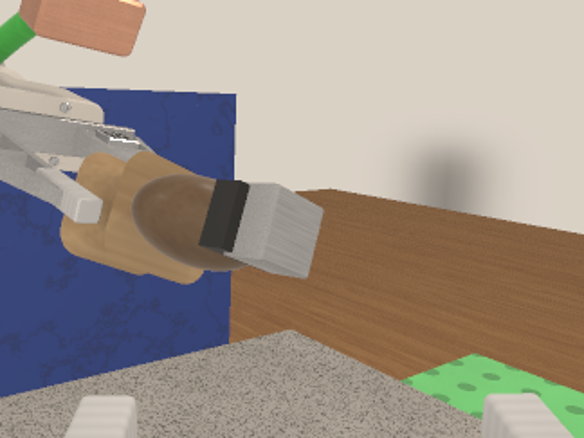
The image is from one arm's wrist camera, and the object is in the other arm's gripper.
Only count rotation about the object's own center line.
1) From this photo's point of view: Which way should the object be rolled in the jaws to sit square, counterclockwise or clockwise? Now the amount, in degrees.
16 degrees counterclockwise
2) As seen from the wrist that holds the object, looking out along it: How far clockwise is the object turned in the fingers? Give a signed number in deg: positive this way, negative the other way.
-16
